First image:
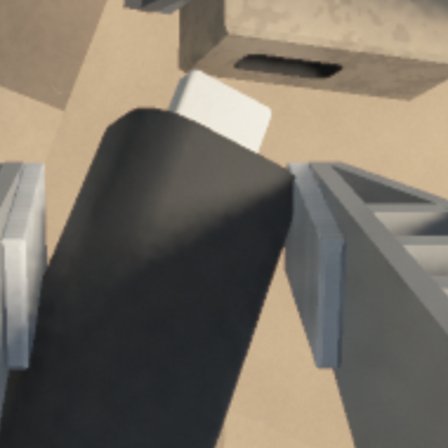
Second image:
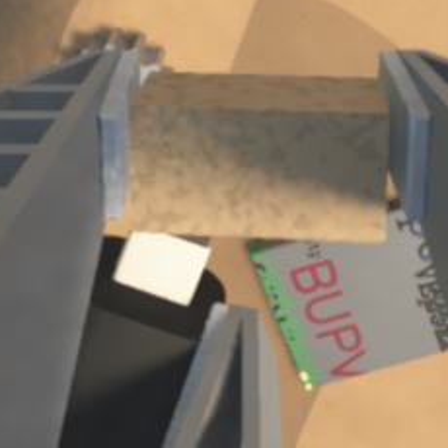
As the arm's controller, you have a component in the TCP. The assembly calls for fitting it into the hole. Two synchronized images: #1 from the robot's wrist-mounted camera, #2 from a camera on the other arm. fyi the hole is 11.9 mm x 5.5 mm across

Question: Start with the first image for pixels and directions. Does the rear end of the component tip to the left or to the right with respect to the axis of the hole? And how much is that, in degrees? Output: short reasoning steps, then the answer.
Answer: Leading end at [226, 93]
30 mm back along its center line: [128, 350]
If it were straight, that would be at [227, 374]
The difference has a component of 96.5 px to the left
At about 9.89 px/mm, that's 96.5 / 9.89 = 9.8 mm
Its rear end leans asin(9.8 / 30) = 19° that way, so its leading end points to the right
So: left, 19 degrees
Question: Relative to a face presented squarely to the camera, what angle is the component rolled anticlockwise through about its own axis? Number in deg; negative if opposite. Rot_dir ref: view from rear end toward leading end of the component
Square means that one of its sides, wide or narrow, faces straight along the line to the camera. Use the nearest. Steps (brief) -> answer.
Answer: Across its leading end, its midline runs from [187, 73] to [264, 114]
Square to the camera, that would run from [184, 77] to [269, 109]
So it's rolled about 18° clockwise
So: -18
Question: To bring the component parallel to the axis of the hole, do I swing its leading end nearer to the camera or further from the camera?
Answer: nearer
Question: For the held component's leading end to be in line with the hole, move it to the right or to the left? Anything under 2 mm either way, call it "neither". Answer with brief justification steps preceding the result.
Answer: Leading end at [226, 93], hole at [288, 66]
Gap along the axis ≈ 3.5 mm
Pushed straight in, it lands at [226, 63]
Its miss has a component of 61.9 px to the left
Scale that way ≈ 9.03 px/mm
Offset = 61.9 / 9.03 = 6.9 mm
So: right
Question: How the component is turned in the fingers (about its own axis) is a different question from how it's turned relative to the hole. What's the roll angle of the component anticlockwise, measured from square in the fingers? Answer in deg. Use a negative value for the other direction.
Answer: -22
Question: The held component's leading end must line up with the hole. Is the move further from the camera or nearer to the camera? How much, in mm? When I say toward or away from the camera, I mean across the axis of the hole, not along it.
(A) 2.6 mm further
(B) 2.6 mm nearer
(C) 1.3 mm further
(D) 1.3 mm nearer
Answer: C
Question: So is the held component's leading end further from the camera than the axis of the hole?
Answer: no
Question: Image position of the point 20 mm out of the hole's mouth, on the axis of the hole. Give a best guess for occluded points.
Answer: [292, 244]
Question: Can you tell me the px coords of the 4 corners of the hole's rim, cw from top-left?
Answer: [229, 68], [248, 52], [348, 65], [326, 80]
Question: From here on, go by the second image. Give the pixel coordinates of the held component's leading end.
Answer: [173, 229]
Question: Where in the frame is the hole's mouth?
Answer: [225, 210]
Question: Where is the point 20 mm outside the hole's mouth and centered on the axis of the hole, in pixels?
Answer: [224, 355]
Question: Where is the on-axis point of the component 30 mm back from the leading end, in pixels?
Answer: [99, 418]
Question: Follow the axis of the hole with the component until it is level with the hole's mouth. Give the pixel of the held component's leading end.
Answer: [173, 203]
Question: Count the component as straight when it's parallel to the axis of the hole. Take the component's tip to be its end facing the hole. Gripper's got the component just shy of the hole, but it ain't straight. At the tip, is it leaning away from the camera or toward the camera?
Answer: Toward
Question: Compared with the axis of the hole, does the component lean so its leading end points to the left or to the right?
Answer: right
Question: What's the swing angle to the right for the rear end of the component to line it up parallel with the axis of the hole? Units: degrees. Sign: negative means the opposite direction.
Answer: 20
